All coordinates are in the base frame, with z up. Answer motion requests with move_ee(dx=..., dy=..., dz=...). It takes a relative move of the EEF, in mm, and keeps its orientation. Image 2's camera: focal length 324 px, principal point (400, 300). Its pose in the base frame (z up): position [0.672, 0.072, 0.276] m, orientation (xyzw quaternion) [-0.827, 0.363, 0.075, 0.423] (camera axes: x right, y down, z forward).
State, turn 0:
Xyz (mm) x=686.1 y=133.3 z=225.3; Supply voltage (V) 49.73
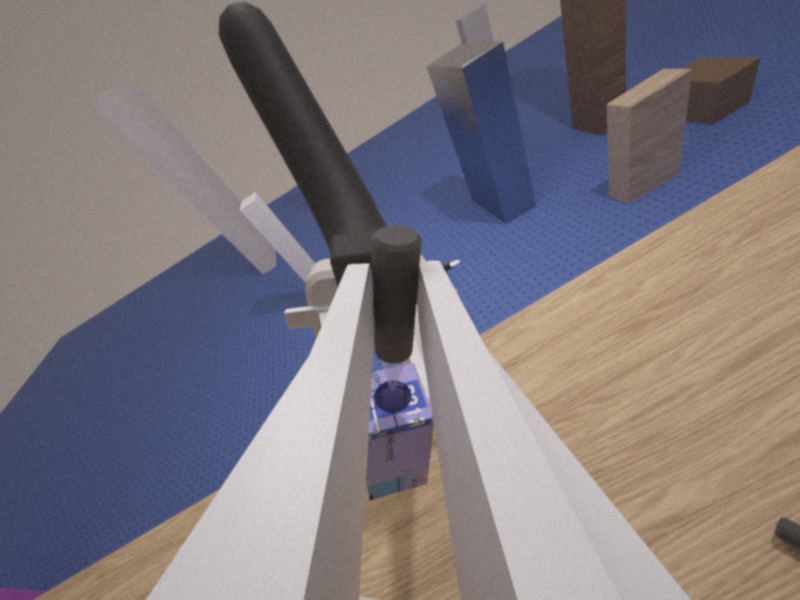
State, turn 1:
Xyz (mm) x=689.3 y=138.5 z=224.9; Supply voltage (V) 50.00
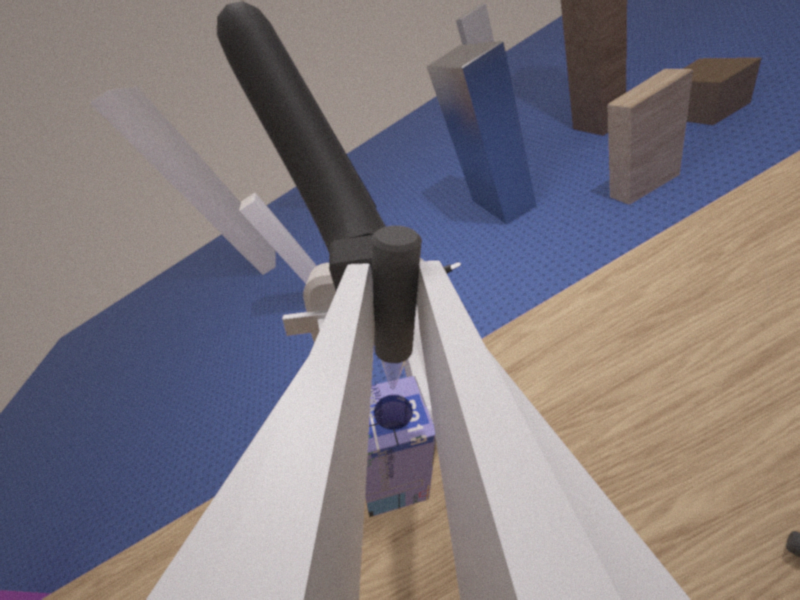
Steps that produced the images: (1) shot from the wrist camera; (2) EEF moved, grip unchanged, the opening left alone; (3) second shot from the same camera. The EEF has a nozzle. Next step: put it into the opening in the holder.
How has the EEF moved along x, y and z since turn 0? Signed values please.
x=3.2 y=5.2 z=-0.4
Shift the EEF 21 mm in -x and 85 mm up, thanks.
move_ee(dx=-21.0, dy=0.0, dz=85.0)
